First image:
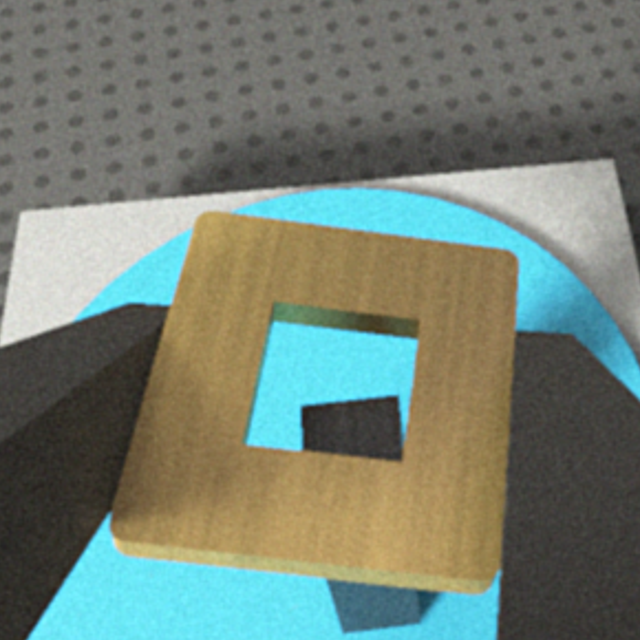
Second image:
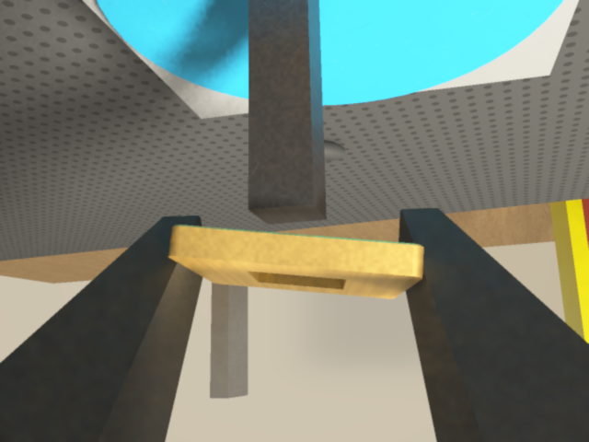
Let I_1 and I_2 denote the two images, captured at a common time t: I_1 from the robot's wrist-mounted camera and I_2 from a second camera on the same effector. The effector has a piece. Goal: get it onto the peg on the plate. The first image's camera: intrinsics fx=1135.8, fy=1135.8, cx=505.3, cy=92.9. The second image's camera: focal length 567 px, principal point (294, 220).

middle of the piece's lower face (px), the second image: (301, 254)
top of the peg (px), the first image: (352, 447)
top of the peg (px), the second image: (288, 215)
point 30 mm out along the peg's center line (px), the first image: (330, 332)
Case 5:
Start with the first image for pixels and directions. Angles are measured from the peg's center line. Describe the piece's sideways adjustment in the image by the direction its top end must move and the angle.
Left, 6°
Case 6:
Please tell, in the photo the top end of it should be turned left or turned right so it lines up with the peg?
left
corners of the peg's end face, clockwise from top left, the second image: (248, 209), (313, 204), (326, 219), (267, 224)
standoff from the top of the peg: 0.007 m
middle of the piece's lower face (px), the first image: (334, 398)
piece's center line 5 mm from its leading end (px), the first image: (335, 379)
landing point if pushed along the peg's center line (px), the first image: (339, 422)
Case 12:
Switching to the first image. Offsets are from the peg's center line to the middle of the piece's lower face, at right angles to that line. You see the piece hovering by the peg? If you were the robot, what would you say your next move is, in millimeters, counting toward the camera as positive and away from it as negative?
+3 mm
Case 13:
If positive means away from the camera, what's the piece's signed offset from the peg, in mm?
+3 mm
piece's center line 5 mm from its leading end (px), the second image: (298, 279)
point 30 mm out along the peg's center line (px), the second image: (291, 375)
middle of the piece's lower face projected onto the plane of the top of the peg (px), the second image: (300, 218)
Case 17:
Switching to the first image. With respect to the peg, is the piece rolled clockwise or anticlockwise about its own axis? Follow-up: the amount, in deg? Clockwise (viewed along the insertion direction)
clockwise, 11 deg
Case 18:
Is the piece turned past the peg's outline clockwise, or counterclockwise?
clockwise
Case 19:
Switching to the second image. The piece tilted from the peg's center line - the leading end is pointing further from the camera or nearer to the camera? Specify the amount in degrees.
nearer, 1 deg
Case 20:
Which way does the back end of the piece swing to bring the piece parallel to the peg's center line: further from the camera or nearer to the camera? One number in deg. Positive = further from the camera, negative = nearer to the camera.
-1
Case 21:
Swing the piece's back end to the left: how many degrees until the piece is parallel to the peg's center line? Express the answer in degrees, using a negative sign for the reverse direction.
-6
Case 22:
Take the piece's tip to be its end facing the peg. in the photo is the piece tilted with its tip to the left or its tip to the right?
right
